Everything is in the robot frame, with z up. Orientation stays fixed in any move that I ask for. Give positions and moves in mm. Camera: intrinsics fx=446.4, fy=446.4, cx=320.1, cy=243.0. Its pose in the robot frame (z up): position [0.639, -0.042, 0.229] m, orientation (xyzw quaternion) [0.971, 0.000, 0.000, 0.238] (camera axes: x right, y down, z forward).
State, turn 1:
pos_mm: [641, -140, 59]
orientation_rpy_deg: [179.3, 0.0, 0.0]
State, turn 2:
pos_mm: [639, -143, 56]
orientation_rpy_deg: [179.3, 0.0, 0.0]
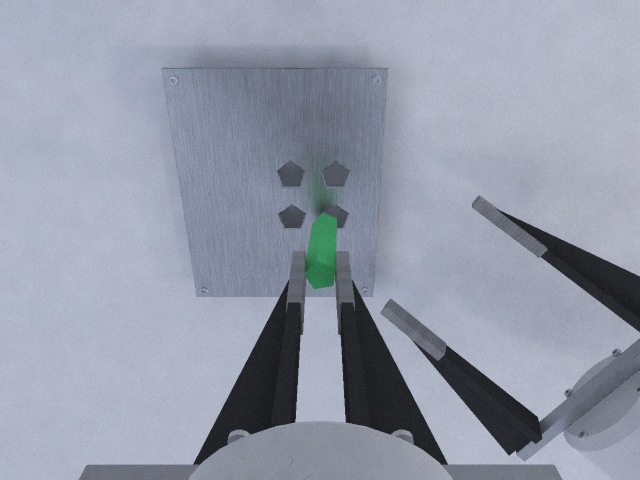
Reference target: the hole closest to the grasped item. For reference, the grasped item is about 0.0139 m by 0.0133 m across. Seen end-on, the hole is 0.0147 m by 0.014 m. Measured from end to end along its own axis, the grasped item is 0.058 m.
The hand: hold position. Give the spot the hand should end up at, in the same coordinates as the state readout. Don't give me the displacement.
[639, -143, 56]

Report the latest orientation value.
[179.3, 0.0, 0.0]

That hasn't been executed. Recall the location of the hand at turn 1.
[641, -140, 59]
